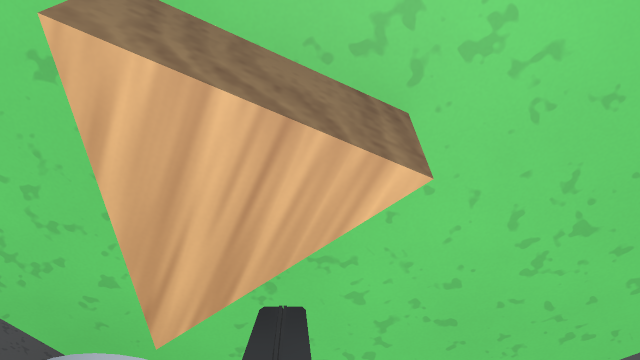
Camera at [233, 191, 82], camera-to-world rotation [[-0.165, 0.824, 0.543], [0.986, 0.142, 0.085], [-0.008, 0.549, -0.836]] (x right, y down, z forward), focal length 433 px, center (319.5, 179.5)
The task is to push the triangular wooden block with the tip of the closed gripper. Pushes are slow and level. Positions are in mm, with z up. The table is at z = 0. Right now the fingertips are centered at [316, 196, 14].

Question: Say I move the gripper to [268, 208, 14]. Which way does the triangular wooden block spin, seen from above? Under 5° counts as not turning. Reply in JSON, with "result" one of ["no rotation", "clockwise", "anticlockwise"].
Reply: {"result": "anticlockwise"}

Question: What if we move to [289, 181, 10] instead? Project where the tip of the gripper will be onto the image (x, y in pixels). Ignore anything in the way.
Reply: [231, 202]

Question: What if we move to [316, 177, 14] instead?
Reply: [204, 303]
